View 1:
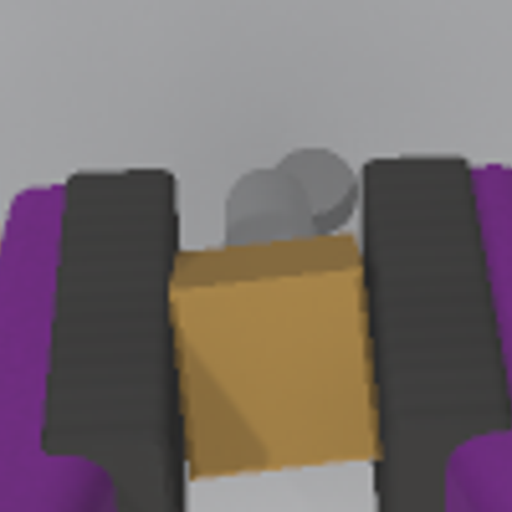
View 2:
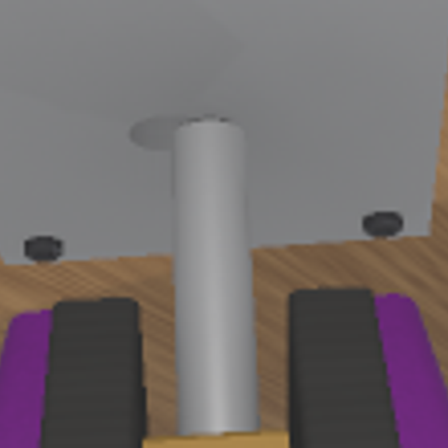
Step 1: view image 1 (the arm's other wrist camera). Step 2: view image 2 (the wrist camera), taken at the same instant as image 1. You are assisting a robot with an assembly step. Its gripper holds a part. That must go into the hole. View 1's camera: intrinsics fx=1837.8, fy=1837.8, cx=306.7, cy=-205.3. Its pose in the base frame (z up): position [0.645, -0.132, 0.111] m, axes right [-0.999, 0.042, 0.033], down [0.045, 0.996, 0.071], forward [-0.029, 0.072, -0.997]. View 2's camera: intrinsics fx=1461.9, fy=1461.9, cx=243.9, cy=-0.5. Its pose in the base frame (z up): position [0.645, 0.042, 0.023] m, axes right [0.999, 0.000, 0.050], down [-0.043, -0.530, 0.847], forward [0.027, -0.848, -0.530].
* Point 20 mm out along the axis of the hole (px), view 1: (321,269)
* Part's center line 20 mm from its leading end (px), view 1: (271,280)
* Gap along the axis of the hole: 0.2 mm
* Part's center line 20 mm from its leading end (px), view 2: (215,327)
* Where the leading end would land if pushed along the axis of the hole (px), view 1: (267,206)
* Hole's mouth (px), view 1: (312,192)
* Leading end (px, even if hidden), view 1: (267,207)
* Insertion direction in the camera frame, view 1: [-0.03, -0.07, 1.00]
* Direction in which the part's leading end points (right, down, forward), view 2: [-0.05, -0.86, 0.51]
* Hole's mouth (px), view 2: (168,133)
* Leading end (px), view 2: (207,129)
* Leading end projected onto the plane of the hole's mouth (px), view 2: (207,127)

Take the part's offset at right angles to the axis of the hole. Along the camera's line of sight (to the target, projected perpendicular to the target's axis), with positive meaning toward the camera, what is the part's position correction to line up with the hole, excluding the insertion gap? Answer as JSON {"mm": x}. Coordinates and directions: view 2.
{"mm": -1.1}
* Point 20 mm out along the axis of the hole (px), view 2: (173,329)
